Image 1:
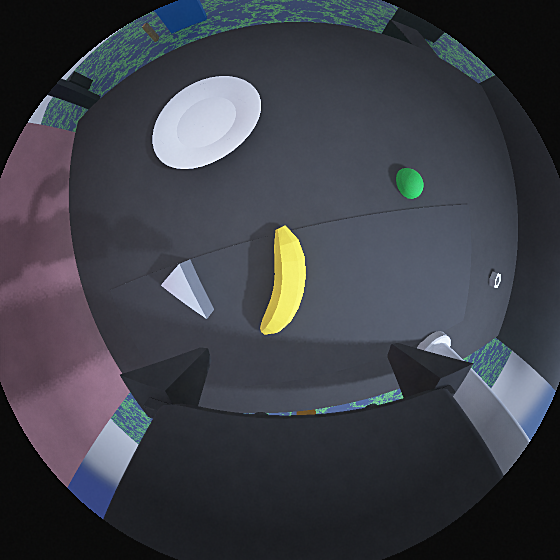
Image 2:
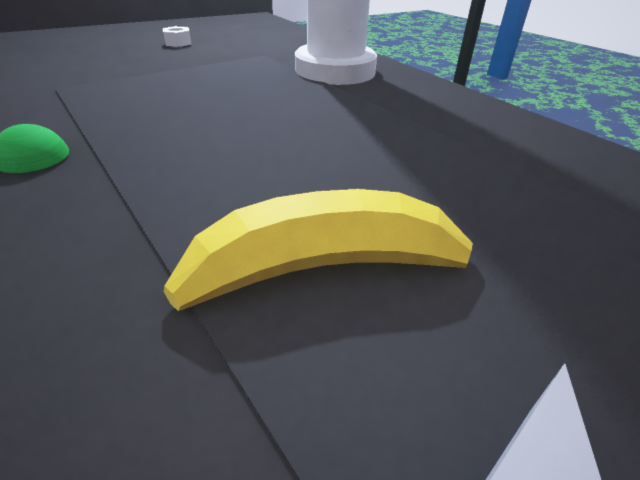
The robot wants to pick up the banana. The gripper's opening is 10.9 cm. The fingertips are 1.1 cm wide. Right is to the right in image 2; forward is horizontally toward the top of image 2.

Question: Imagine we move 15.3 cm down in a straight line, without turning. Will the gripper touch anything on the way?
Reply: Yes
